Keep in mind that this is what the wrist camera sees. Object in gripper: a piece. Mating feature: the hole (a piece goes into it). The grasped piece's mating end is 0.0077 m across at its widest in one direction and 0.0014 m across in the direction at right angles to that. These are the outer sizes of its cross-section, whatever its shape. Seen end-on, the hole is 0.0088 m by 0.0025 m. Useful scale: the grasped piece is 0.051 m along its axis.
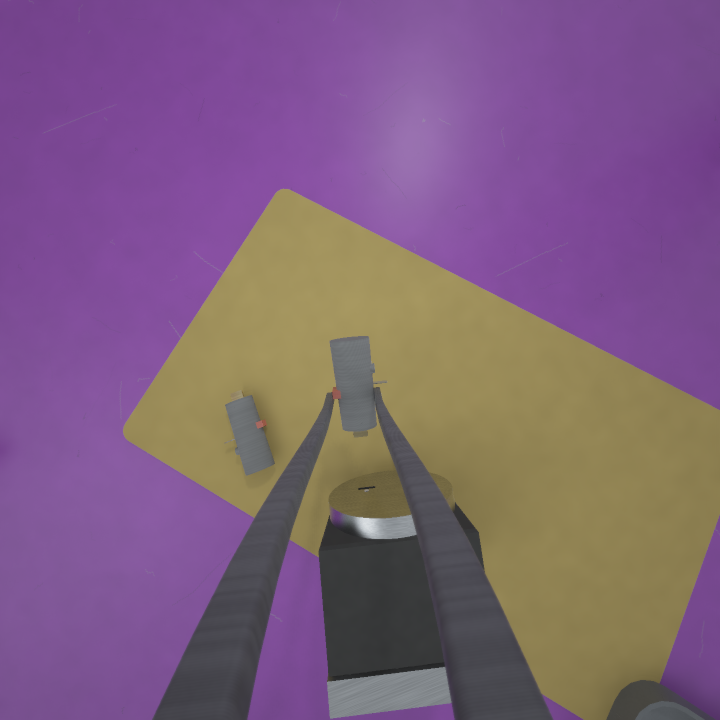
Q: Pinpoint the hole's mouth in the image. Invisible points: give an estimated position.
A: x=366, y=488
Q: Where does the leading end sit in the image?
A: x=360, y=436
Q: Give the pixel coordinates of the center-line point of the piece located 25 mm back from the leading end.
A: x=355, y=391
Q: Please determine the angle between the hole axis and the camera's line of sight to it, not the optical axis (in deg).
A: 71
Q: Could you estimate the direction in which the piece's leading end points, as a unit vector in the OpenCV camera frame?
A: [0.10, 0.97, 0.23]
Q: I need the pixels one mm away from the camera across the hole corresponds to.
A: 0.7
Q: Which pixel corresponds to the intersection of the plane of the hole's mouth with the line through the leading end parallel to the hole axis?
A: x=366, y=490
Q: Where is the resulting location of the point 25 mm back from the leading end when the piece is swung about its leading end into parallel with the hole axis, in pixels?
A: x=355, y=387
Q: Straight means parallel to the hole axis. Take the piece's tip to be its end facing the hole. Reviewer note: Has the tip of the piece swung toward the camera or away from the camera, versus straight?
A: The tip has swung 21° away from the camera.
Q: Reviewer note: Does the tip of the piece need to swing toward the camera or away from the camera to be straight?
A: The tip needs to swing 21° toward the camera.
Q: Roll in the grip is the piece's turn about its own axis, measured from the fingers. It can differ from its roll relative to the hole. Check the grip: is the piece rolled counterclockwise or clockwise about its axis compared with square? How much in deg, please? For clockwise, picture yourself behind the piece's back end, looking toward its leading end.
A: Unclear from this view: somewhere between 6° clockwise and 25° counterclockwise. I'd look again from closer, or from another side.
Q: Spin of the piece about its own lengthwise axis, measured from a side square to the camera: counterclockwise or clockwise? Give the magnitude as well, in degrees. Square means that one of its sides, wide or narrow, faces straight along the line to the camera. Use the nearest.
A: Hard to tell from this view: somewhere between 20° clockwise and 12° counterclockwise. A closer look or another angle would help.
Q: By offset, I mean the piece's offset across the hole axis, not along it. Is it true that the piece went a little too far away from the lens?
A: No
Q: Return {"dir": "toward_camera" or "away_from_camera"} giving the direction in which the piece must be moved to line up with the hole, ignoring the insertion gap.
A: {"dir": "away_from_camera"}
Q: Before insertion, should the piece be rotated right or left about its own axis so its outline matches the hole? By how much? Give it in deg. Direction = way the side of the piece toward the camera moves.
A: Can't tell exactly from this view: probably between 10° left and 22° right. I'd look again from closer, or from another side.
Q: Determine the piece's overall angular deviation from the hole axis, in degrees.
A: 21
